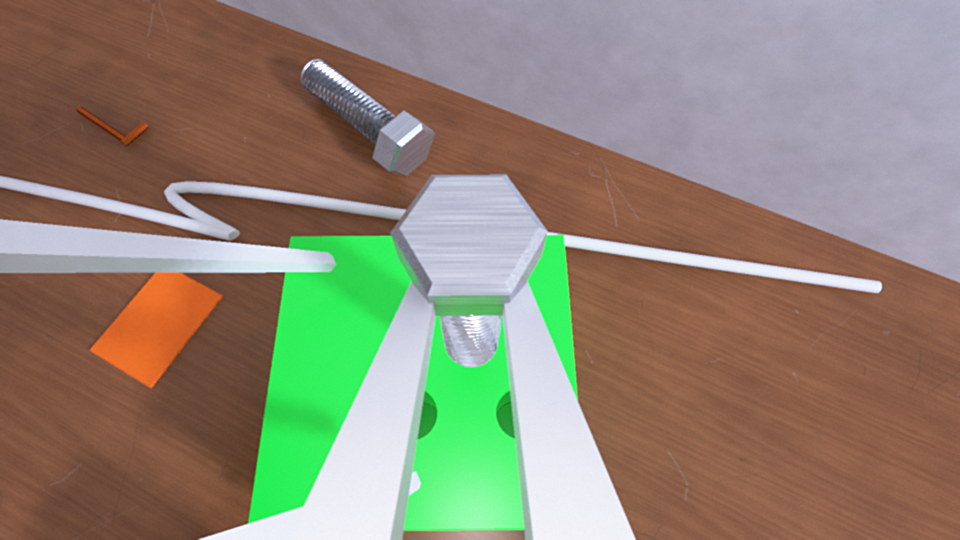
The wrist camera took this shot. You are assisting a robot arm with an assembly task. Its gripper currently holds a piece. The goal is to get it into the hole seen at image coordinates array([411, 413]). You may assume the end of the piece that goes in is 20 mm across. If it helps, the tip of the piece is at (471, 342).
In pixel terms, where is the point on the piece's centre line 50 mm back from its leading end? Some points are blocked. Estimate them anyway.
(470, 289)
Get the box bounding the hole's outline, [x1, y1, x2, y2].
[385, 387, 437, 440]
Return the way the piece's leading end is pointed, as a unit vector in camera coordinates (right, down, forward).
[0.00, 0.42, 0.91]
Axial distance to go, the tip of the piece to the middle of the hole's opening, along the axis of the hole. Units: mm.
Unclear from nearly end-on: roughly 12 to 35 mm. A side view would help.
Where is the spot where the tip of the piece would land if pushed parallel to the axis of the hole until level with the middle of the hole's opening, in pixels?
(471, 358)
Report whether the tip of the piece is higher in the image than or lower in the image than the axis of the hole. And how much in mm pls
Higher, 21.8 mm
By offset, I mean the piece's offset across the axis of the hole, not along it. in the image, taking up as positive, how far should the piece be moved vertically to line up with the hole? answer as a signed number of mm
-21.8 mm
